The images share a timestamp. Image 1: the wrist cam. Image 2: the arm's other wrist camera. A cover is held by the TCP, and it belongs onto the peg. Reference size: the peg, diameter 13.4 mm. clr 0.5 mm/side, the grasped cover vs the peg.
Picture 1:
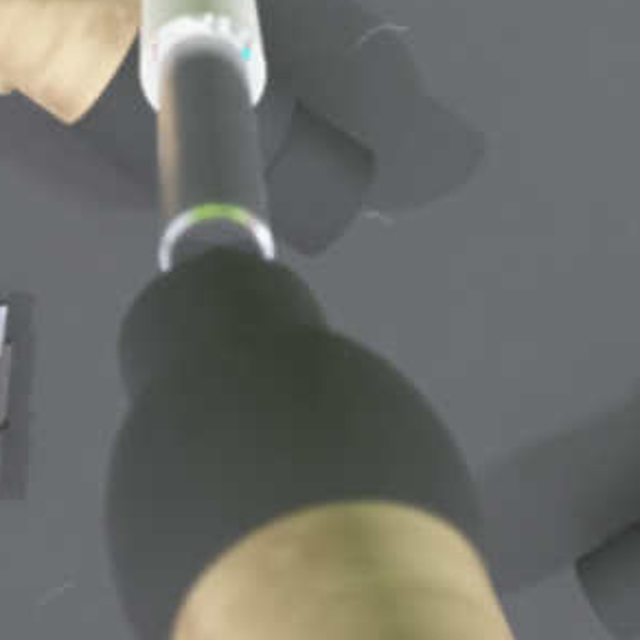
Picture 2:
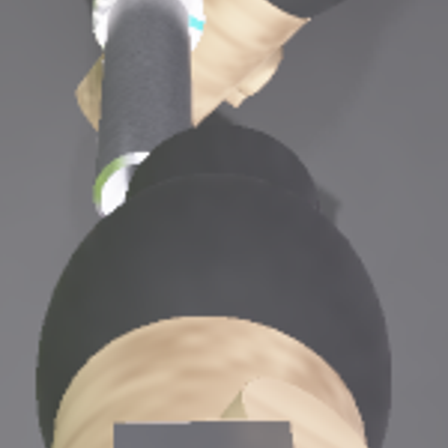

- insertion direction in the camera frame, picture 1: [-0.10, -0.60, 0.79]
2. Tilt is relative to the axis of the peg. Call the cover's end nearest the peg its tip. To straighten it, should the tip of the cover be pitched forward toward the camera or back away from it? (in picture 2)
The tip should be pitched forward toward the camera.
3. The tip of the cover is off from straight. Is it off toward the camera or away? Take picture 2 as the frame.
away
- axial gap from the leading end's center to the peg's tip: 3.3 mm
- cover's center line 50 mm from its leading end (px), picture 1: (322, 605)
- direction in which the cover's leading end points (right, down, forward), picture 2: [0.10, -0.42, 0.90]
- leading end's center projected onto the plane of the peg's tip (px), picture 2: (220, 201)
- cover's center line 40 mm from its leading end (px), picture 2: (212, 373)
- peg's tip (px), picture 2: (144, 200)
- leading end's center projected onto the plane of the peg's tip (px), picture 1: (221, 330)
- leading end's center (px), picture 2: (221, 215)
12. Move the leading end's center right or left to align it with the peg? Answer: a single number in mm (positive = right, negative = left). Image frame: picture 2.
-9.9
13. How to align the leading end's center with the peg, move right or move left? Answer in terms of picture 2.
left
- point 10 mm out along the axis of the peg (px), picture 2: (143, 243)
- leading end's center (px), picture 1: (222, 345)
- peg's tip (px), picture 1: (217, 259)
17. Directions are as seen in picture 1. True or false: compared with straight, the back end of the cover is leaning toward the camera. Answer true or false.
true
